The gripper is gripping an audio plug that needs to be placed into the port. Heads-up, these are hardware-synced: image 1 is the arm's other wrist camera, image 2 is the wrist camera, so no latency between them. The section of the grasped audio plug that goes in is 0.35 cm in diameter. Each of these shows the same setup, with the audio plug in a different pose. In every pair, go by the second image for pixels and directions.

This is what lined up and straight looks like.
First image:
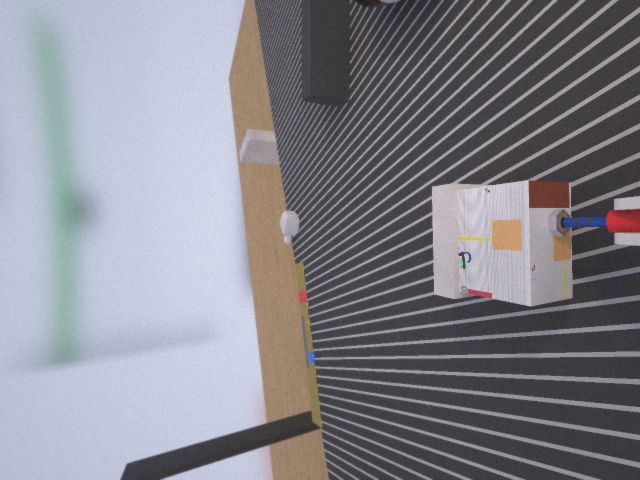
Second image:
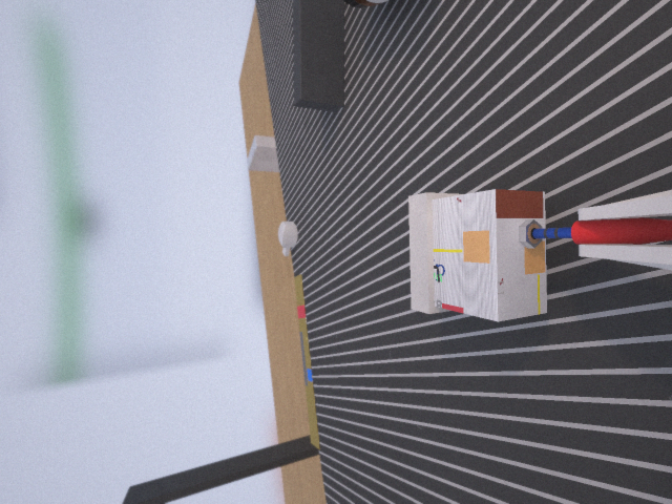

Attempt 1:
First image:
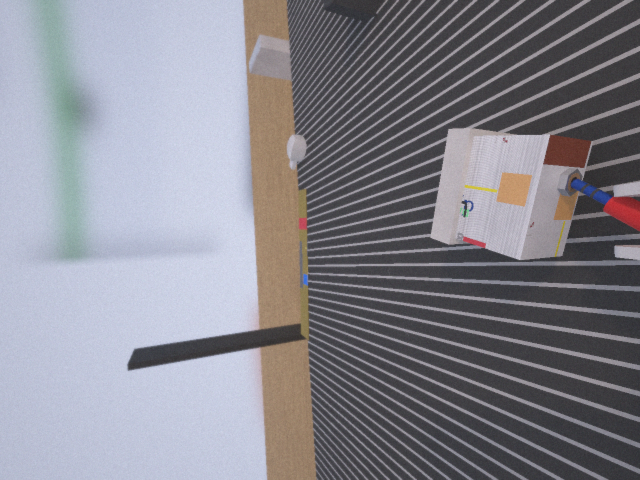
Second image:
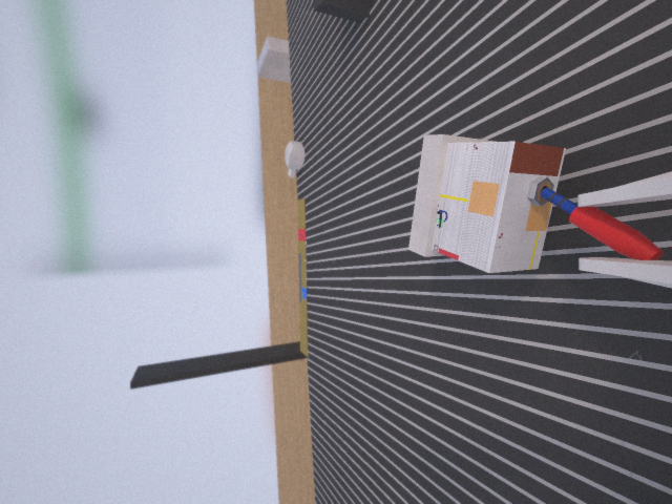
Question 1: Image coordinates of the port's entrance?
[544, 191]

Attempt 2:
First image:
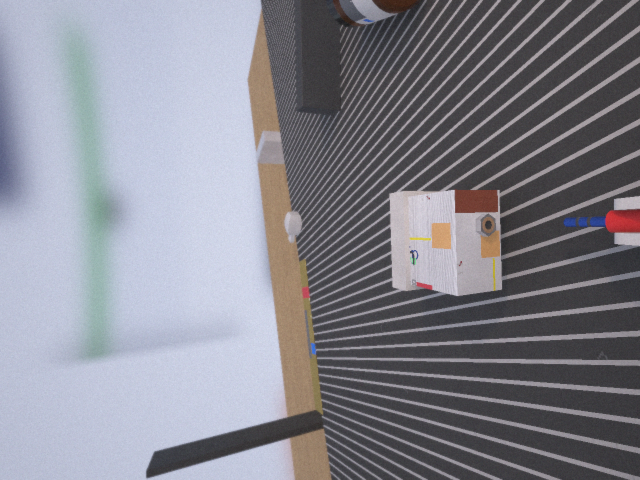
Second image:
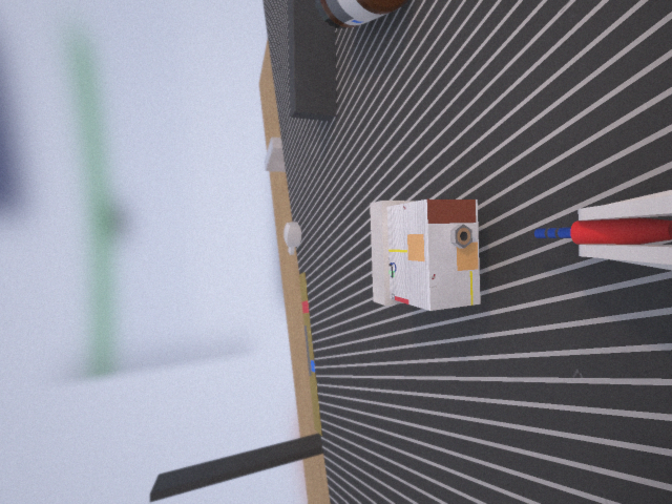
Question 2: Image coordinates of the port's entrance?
[463, 236]
